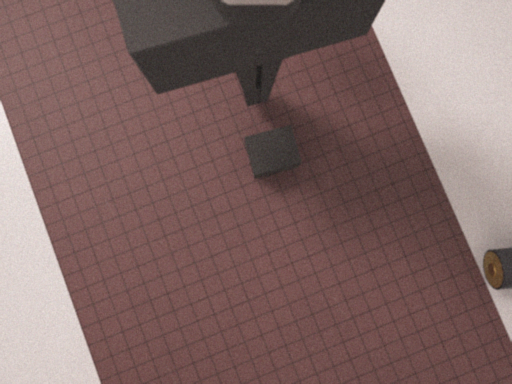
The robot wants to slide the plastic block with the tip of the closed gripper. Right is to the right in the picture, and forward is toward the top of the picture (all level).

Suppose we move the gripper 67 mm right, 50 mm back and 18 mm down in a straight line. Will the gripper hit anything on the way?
Yes
